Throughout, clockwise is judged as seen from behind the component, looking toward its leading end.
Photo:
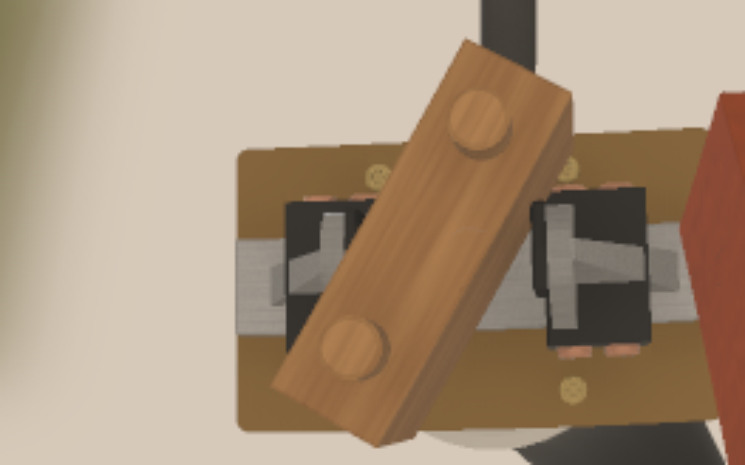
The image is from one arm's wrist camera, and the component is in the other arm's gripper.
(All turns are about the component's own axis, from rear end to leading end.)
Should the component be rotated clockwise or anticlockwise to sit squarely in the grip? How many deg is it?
30.5° clockwise

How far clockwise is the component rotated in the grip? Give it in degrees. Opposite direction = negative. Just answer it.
-30.5
